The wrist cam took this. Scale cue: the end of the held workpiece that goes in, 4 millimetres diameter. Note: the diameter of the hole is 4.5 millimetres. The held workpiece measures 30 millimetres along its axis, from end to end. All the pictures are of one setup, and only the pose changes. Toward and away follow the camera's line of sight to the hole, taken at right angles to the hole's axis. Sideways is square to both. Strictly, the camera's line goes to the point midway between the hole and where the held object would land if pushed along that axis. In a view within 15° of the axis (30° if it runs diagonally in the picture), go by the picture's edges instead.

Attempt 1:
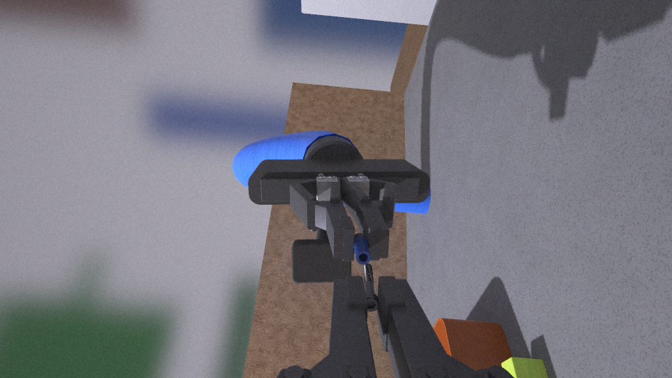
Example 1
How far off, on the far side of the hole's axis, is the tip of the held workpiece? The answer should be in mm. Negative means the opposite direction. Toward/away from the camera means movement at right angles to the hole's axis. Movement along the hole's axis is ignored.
-1
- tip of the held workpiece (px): (367, 267)
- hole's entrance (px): (363, 257)
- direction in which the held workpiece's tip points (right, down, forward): [0.06, -0.27, 0.96]
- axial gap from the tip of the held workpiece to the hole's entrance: 12 mm

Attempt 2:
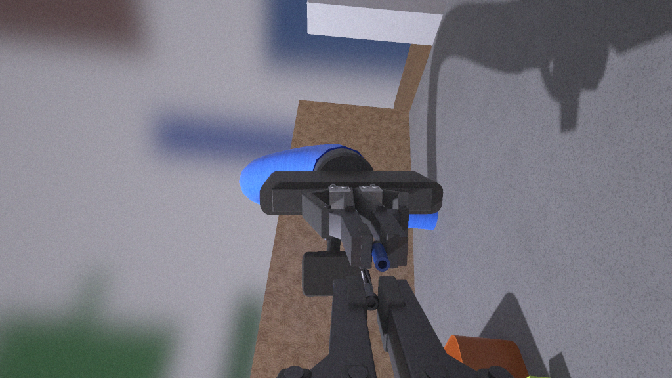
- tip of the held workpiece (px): (365, 272)
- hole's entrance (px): (382, 264)
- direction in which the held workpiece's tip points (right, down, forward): [0.02, -0.16, 0.99]
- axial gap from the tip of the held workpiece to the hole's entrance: 6 mm

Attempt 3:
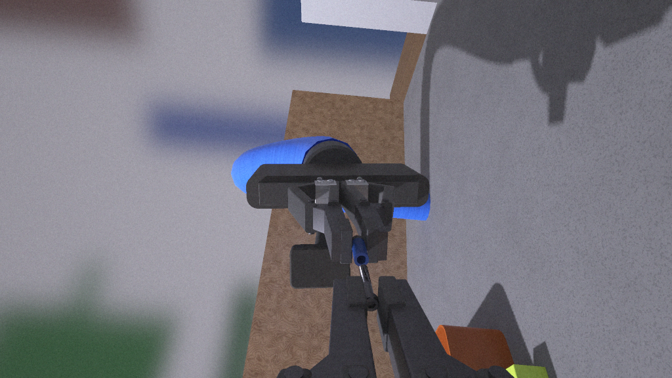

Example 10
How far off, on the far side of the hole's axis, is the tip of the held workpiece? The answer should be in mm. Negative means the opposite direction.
0
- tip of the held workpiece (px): (363, 268)
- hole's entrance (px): (361, 259)
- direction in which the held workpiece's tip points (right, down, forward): [-0.01, -0.25, 0.97]
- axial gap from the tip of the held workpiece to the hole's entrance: 9 mm

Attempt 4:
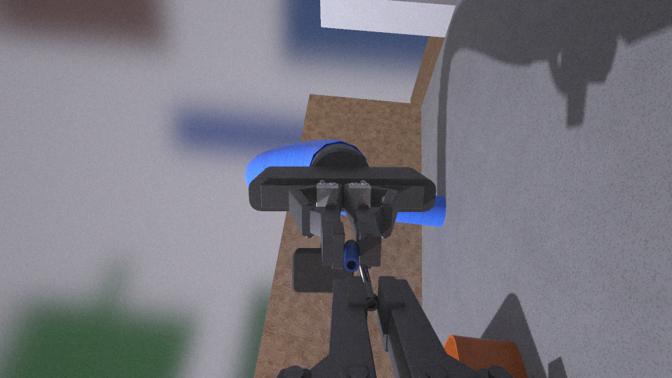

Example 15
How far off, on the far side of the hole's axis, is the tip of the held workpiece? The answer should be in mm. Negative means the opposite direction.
1
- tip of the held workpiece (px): (363, 268)
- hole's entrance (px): (351, 265)
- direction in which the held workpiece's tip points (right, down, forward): [-0.01, -0.25, 0.97]
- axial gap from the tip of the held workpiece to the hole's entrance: 2 mm

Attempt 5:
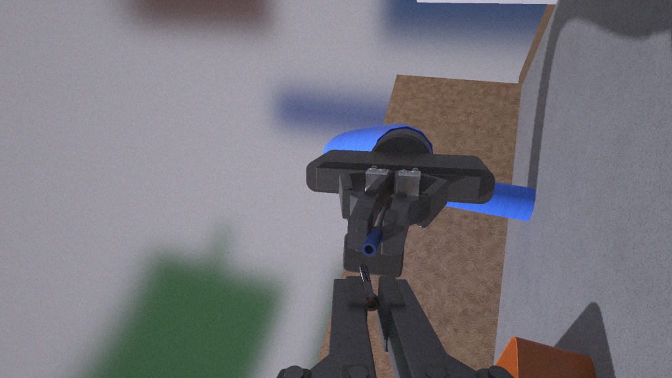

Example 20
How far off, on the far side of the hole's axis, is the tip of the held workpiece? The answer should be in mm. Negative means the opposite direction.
3
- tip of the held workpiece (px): (363, 268)
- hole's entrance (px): (368, 249)
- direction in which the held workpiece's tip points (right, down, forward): [-0.01, -0.25, 0.97]
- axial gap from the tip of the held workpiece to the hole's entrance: 13 mm
